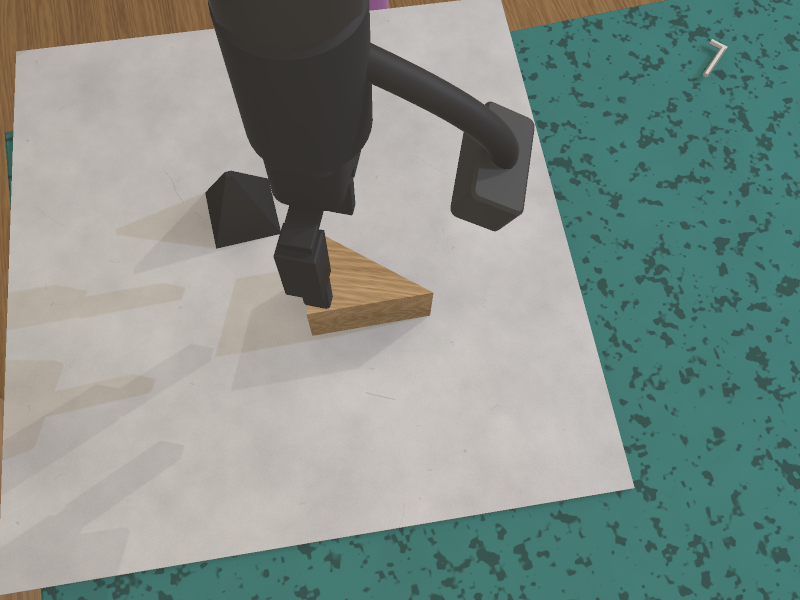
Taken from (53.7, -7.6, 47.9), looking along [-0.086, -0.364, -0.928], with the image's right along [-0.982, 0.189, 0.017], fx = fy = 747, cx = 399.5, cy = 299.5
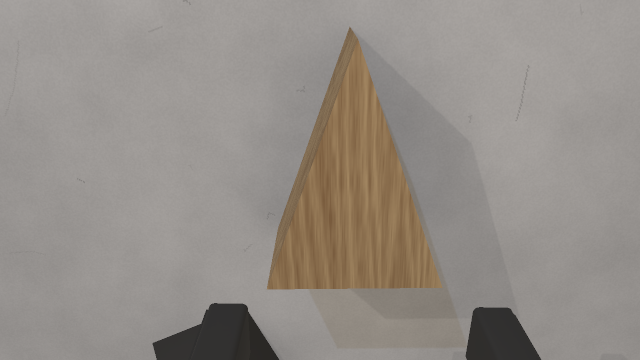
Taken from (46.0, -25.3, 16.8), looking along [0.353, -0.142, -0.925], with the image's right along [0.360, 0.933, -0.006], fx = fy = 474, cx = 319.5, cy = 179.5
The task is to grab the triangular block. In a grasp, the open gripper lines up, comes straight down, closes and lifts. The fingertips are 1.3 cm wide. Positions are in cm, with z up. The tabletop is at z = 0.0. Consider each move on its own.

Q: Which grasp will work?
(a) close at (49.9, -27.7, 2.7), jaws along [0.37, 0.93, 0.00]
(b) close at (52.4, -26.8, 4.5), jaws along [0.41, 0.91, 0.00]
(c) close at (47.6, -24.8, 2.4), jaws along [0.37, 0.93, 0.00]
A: (c)

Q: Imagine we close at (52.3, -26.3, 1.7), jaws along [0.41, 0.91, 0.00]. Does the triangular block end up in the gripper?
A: Yes.

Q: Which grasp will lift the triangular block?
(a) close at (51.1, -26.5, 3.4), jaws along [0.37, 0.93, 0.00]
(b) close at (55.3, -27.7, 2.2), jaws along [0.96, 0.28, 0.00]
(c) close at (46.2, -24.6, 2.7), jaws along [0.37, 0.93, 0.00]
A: (a)

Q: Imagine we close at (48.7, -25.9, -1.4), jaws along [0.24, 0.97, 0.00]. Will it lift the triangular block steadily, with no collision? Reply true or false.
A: false
